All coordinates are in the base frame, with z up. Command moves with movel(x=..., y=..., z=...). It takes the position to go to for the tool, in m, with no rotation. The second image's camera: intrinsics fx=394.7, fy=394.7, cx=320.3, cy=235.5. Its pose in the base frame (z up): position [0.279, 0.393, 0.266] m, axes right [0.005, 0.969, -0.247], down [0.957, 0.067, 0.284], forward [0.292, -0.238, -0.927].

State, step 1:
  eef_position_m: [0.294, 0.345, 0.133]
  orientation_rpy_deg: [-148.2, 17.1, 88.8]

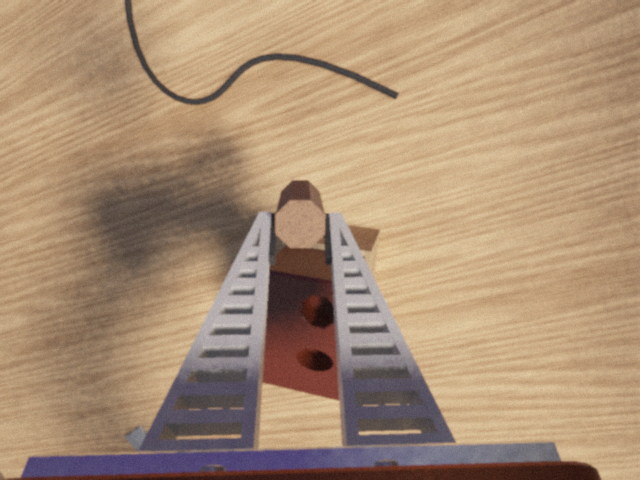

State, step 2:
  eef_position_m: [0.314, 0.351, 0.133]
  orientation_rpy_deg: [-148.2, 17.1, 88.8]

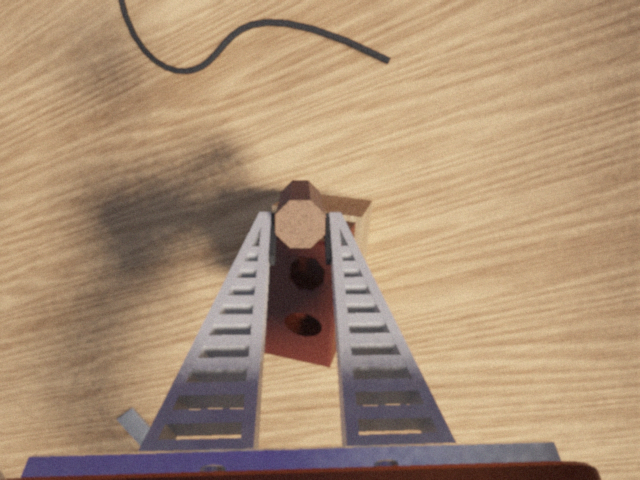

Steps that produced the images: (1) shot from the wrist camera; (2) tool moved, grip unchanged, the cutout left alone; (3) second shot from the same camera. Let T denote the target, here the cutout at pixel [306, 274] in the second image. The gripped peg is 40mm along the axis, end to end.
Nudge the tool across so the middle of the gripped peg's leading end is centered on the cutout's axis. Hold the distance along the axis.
movel(x=0.355, y=0.349, z=0.133)
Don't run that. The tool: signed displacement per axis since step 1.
[0.020, 0.006, 0.000]
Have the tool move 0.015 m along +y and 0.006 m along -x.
movel(x=0.308, y=0.366, z=0.133)
